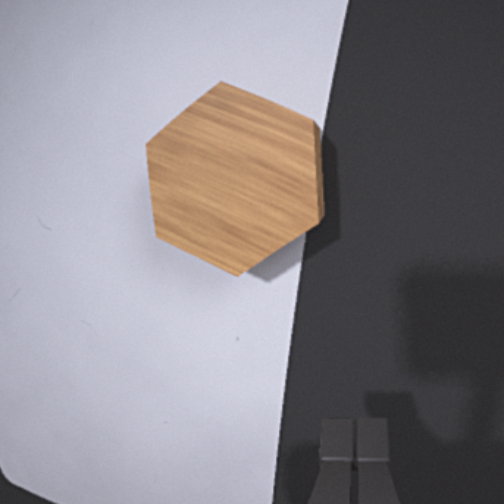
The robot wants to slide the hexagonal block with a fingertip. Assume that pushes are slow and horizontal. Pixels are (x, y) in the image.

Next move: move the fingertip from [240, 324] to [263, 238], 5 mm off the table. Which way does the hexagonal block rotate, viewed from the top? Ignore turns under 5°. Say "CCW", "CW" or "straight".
CCW

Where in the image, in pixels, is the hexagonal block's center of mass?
[237, 178]

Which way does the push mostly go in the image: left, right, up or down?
up
